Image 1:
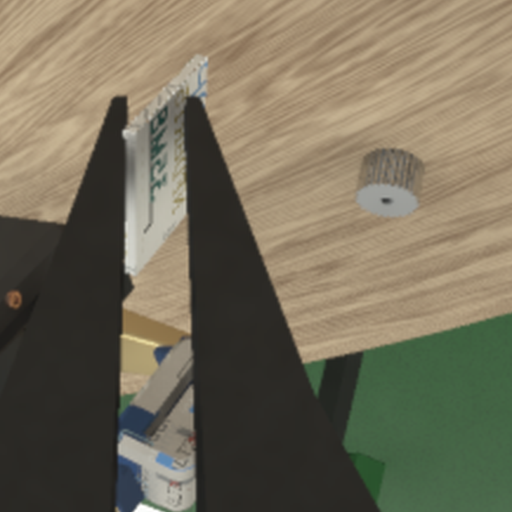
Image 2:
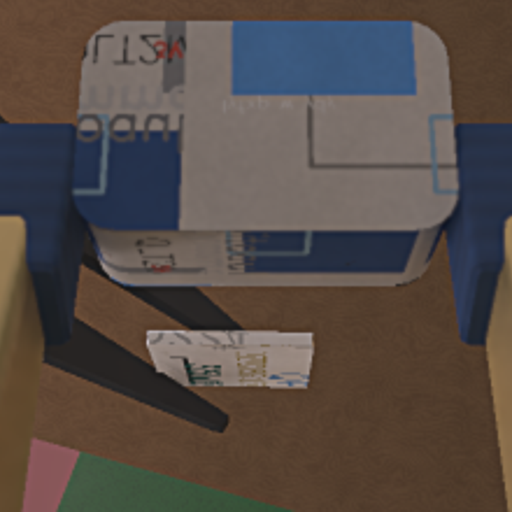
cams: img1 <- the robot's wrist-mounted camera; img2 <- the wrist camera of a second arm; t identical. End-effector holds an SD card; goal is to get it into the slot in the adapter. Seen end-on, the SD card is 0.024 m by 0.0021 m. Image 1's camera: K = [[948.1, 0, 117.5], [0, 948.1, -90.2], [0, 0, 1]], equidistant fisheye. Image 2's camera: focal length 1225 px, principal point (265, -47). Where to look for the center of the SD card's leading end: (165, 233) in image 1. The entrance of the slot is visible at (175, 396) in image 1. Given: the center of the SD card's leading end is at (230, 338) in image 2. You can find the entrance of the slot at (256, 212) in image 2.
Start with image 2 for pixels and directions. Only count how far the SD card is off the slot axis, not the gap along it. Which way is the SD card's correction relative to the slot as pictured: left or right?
Right

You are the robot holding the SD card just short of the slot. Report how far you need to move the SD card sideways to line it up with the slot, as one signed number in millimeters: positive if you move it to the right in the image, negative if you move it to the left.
+4.2 mm

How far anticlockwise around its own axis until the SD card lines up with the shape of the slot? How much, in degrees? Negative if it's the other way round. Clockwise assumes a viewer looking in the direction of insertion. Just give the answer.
-1

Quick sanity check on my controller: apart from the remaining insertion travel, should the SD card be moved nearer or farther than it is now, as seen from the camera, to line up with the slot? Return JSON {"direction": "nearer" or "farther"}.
{"direction": "farther"}

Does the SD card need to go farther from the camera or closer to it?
Farther from the camera, by 1.1 mm.

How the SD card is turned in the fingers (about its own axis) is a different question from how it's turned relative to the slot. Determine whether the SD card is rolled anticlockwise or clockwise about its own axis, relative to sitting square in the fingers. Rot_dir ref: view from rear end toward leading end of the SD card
clockwise
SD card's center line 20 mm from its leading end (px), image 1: (166, 148)
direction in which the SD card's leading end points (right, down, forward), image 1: [0.02, 0.90, 0.43]
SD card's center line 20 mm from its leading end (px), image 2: (233, 366)
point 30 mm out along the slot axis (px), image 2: (257, 284)
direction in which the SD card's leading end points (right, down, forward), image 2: [0.00, -0.49, -0.87]
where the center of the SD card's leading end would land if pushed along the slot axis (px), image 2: (217, 225)
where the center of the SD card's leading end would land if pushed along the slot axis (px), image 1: (160, 406)
